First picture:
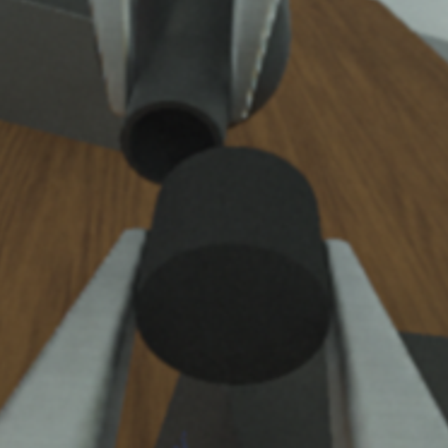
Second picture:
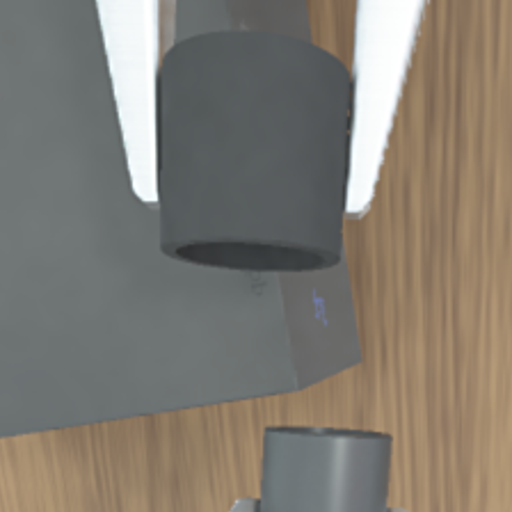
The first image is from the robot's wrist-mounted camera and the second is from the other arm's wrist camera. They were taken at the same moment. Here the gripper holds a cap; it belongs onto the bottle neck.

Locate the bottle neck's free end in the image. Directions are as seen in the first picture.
[171, 145]
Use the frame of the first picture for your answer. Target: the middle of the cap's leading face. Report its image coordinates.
[236, 215]
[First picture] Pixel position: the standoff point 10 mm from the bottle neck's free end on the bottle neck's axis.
[166, 171]
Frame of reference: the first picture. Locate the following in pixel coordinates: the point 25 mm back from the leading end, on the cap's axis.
[232, 312]
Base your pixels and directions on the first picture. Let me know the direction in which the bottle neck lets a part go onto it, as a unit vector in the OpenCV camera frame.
[0.06, -0.62, 0.78]
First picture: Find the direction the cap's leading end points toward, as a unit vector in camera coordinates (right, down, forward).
[0.05, -0.60, 0.80]
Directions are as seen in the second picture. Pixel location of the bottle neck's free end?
[328, 430]
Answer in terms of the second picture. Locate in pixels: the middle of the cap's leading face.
[250, 257]
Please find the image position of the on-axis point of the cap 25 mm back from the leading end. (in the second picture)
[256, 89]
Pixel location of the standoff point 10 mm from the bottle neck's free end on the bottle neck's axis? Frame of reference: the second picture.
[332, 371]
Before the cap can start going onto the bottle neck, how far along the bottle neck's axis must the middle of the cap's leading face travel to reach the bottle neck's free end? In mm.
27.3 mm
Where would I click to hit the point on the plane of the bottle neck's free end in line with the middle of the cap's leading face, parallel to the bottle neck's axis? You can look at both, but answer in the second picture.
[243, 426]
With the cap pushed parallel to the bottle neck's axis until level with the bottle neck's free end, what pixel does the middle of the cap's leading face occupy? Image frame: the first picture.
[241, 137]
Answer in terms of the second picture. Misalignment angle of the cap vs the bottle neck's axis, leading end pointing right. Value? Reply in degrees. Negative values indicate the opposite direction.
+1
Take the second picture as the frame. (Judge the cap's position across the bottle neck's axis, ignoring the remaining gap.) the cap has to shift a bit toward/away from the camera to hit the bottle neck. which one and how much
away, 2.1 mm
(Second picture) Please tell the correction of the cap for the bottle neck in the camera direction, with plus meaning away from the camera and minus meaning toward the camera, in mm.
+2.1 mm
